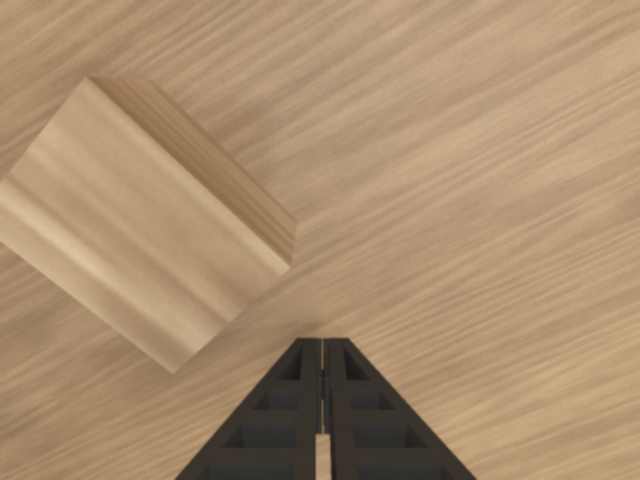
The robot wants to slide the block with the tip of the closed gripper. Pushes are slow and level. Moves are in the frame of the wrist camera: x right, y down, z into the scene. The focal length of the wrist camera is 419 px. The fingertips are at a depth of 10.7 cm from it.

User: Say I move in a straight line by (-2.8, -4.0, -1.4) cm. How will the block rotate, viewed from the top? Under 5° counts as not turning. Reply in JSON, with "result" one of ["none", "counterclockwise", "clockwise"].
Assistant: {"result": "counterclockwise"}

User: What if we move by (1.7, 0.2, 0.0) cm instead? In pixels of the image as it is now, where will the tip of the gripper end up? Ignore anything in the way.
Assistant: (388, 370)

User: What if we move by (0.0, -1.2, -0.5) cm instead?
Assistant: (322, 317)
